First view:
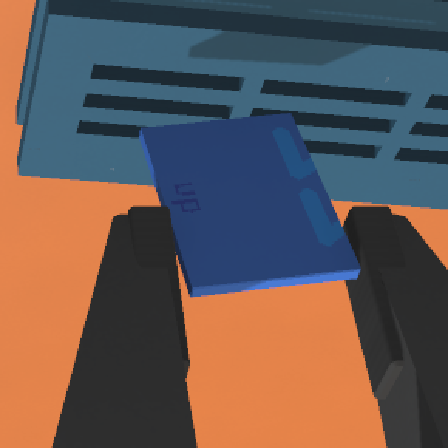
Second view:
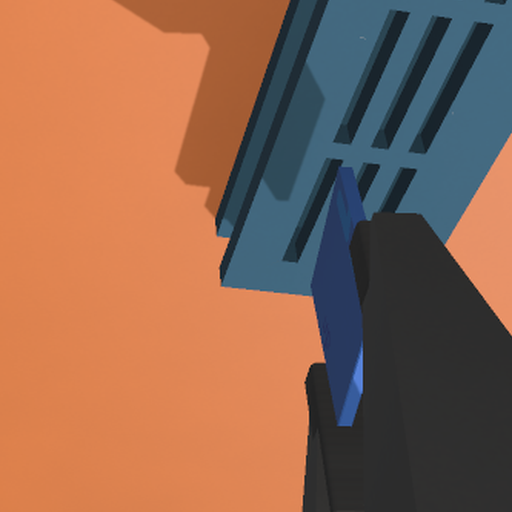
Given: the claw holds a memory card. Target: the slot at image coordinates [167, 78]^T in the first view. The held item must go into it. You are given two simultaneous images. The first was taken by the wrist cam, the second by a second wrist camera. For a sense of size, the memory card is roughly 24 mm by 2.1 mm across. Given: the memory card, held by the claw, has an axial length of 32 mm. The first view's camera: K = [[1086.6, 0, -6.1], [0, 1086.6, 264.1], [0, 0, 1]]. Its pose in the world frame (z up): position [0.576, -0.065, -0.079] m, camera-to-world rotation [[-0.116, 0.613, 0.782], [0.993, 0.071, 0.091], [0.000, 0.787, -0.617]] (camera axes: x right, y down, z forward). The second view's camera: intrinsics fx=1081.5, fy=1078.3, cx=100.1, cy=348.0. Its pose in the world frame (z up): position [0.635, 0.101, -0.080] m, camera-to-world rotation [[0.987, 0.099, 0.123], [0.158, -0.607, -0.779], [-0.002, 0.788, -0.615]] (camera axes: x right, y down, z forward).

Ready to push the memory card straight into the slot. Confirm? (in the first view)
No. Tilt the memory card's tail end 8° left, pivoting on its leading end. Roll it 7° clockwise, as seen from its tail end. Shift the memory card 6.1 mm left and 2.2 mm towards the camera. Then push it straight in.

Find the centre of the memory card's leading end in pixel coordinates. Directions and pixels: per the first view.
(214, 124)

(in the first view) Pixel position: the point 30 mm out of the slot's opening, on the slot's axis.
(188, 219)

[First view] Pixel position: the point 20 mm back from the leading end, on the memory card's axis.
(251, 219)

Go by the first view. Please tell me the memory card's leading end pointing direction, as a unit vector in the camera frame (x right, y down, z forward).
[-0.14, -0.77, 0.62]

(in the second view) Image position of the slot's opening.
(311, 213)

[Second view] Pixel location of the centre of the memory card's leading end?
(330, 228)

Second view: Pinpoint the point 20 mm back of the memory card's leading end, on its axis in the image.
(349, 312)

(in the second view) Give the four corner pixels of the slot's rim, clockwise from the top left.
(326, 157), (344, 160), (297, 262), (281, 260)

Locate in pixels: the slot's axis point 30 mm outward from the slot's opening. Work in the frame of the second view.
(334, 351)

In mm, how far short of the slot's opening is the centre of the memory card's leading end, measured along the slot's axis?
9.9 mm

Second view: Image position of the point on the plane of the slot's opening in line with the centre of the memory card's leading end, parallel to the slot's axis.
(322, 185)

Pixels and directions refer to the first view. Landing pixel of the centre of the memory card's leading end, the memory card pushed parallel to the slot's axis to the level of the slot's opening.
(207, 80)

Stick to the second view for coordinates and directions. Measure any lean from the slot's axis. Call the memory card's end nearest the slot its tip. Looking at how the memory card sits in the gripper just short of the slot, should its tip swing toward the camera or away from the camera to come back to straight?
Its tip should swing 8° toward the camera.

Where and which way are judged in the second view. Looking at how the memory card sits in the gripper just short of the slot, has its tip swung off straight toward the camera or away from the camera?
Its tip has swung 8° away from the camera.
